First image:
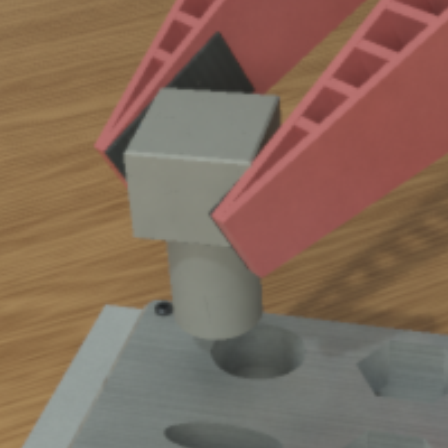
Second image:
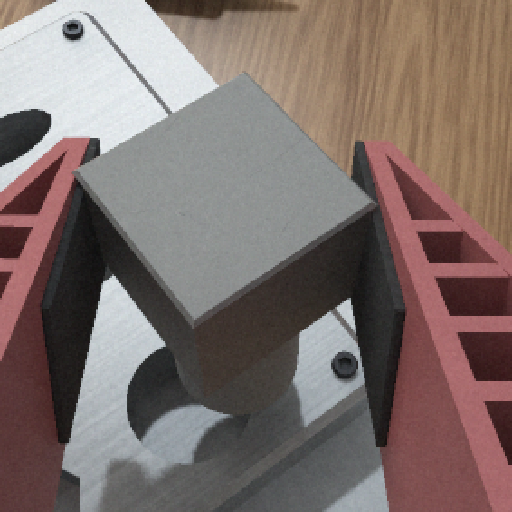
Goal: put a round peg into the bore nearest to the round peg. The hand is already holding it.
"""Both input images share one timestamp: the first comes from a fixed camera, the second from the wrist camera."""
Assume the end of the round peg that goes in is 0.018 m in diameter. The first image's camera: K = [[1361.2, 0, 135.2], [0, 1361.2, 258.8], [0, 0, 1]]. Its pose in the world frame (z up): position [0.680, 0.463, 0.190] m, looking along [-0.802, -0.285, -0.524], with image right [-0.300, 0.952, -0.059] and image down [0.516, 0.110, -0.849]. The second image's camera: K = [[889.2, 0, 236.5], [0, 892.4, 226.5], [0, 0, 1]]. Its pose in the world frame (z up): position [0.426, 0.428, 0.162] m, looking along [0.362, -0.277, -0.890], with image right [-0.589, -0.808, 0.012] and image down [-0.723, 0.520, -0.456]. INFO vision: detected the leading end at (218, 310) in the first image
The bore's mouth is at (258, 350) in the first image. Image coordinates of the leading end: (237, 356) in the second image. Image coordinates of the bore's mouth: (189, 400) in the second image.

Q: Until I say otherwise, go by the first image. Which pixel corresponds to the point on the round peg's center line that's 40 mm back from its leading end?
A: (205, 143)
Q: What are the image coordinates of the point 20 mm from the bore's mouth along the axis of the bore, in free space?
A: (257, 267)
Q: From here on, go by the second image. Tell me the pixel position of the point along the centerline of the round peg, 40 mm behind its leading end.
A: (223, 208)
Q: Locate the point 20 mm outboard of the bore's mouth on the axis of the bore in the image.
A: (183, 357)
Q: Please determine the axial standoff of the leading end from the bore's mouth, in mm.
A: 8 mm
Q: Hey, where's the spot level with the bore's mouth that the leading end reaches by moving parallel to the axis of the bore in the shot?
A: (236, 373)
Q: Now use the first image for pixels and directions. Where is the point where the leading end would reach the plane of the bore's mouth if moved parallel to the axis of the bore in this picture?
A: (219, 343)
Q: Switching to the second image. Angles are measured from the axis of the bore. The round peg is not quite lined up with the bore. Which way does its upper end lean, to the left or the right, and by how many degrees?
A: To the left, 2.6°
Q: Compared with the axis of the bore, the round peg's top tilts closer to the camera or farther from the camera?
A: Farther
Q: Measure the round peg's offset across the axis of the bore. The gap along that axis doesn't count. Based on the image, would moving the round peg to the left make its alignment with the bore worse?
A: No
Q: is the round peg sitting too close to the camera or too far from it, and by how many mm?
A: too far from the camera, 4 mm
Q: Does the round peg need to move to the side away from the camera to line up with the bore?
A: No
